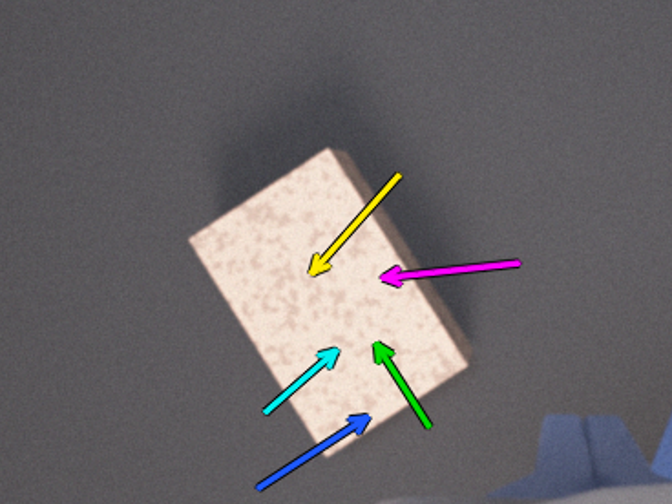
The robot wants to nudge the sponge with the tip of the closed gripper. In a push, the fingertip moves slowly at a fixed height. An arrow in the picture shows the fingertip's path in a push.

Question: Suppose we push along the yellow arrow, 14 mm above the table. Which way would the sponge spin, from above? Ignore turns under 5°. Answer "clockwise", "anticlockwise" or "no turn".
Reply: anticlockwise
